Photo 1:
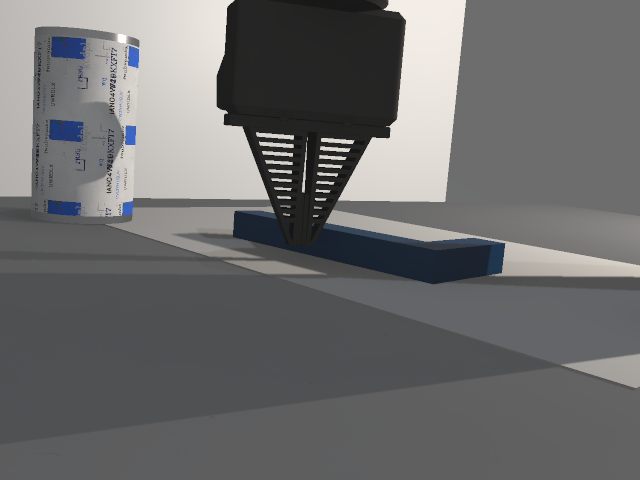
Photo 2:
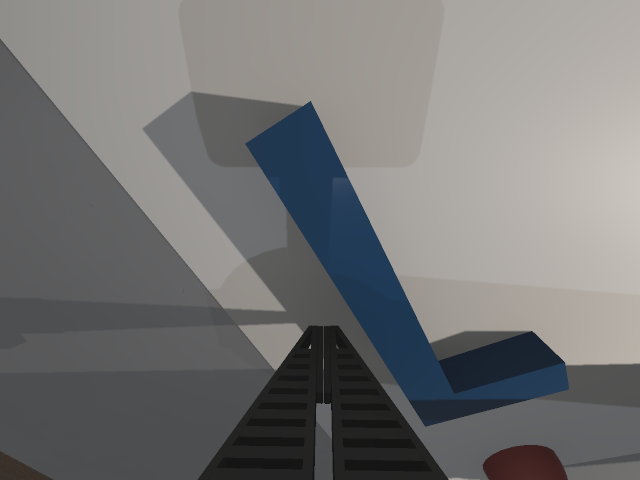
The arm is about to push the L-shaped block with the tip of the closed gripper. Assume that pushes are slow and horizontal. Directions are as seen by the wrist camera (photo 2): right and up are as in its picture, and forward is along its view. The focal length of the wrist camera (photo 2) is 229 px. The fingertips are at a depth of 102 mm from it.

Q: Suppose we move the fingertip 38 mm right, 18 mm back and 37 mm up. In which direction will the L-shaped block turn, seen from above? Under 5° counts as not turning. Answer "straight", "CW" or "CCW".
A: CW
